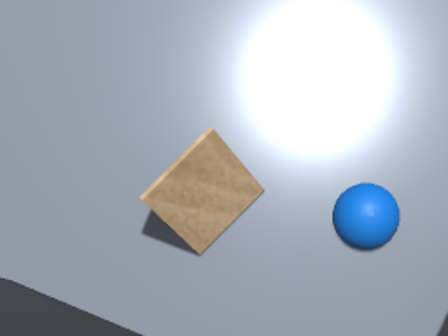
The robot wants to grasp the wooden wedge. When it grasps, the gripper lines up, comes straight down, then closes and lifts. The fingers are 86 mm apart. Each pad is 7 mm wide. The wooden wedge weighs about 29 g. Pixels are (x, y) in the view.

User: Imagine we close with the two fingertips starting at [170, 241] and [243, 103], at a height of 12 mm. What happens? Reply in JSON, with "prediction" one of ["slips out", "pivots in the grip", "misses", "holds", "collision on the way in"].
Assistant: {"prediction": "holds"}
